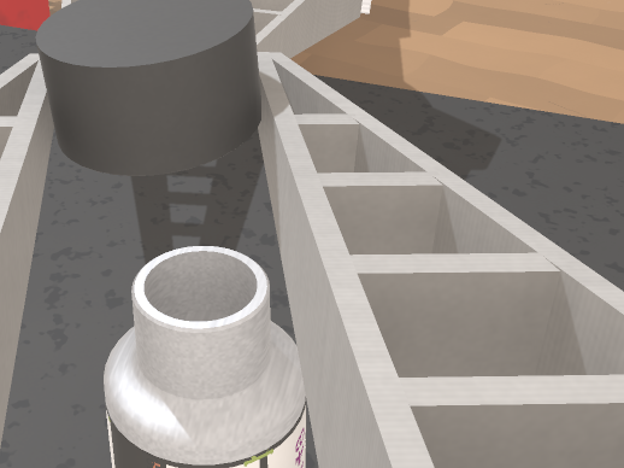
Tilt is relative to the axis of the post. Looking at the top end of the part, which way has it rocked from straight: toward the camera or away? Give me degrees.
Toward the camera, 2°
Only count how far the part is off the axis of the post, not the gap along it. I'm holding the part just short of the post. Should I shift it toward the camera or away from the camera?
I should shift it away from the camera.
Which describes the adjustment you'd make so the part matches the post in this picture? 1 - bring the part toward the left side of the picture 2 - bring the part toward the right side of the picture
2
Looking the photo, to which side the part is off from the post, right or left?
Left
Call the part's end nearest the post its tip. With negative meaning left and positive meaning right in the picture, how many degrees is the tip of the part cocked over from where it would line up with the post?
4°
